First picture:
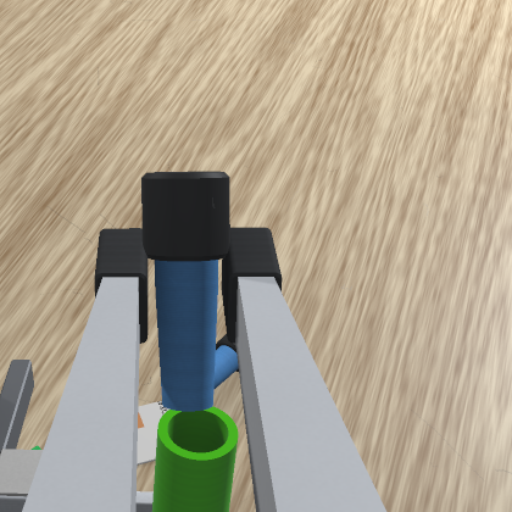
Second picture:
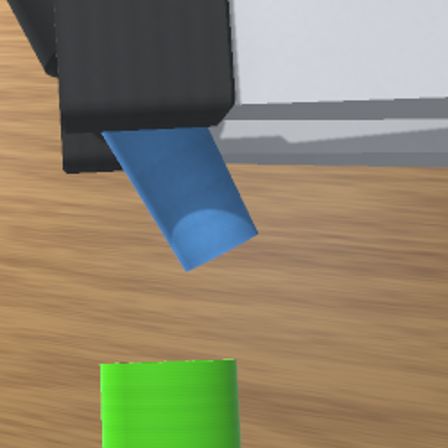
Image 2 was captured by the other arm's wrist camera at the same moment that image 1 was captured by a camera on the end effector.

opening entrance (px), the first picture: (197, 430)
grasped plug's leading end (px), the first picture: (187, 404)
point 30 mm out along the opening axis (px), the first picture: (209, 310)
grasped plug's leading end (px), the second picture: (222, 253)
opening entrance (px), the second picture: (167, 361)
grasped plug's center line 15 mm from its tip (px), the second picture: (162, 142)
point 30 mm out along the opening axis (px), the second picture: (157, 120)
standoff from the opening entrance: 12.7 mm
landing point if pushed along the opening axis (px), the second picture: (227, 359)
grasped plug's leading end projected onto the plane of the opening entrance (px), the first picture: (183, 453)
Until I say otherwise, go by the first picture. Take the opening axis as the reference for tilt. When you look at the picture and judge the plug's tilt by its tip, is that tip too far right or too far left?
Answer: The tip is too far right.
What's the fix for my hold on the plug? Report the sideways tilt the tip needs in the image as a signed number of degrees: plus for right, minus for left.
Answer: -6°
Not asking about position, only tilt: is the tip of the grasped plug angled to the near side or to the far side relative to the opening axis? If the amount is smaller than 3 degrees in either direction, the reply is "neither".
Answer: near side
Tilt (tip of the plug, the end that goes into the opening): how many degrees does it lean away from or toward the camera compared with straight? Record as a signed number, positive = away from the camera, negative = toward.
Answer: -26°
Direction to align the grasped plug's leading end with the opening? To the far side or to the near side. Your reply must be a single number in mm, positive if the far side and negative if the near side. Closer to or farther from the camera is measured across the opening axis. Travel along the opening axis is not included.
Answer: 6.9
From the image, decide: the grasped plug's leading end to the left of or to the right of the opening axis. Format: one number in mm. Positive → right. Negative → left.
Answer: -2.5
